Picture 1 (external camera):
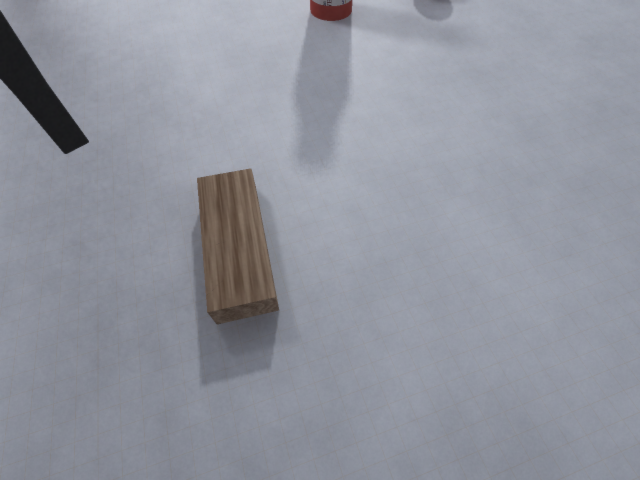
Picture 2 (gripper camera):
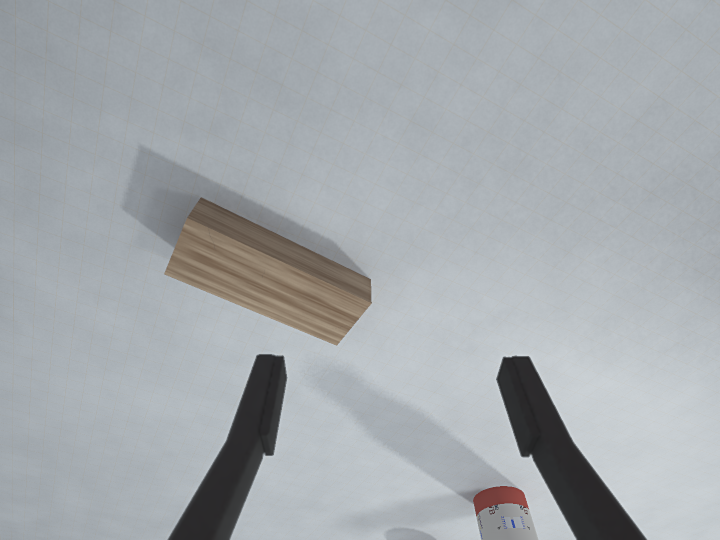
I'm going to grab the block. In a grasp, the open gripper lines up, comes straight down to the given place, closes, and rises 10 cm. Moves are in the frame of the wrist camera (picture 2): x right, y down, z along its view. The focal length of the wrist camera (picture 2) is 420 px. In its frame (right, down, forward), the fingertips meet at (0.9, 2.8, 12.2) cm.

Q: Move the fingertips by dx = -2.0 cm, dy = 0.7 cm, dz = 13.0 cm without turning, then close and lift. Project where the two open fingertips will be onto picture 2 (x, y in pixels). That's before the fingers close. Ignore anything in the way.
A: (290, 328) and (394, 329)

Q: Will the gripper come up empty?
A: Yes.

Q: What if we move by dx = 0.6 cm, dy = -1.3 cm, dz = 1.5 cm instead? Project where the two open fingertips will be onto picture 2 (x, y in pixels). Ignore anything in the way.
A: (311, 316) and (500, 317)

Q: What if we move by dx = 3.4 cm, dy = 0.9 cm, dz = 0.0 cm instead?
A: (402, 397) and (615, 398)

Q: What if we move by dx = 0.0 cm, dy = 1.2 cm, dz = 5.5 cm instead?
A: (308, 364) and (456, 364)

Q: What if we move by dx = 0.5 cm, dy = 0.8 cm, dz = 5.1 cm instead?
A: (318, 357) and (469, 358)
